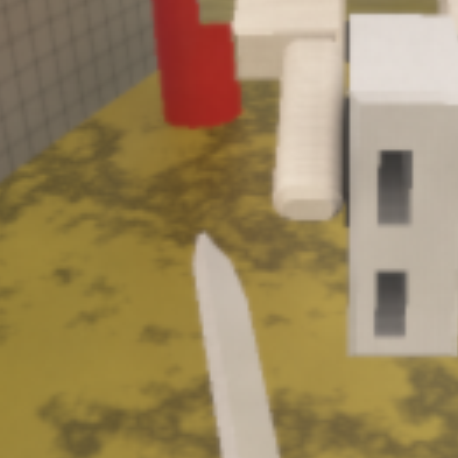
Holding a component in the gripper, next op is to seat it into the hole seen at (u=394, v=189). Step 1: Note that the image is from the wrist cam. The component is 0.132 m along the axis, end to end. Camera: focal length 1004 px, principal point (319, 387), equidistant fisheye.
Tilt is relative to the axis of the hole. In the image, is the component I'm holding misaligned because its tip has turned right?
No

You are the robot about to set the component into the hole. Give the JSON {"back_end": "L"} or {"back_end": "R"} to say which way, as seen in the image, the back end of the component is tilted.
{"back_end": "R"}

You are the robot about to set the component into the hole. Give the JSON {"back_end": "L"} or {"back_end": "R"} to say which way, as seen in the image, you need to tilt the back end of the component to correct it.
{"back_end": "L"}

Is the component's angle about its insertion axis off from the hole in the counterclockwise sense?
Yes.

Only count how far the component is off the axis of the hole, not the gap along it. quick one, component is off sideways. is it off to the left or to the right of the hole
to the left

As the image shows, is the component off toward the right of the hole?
No

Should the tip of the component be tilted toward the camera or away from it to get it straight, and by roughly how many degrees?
Away from the camera, 7.3°
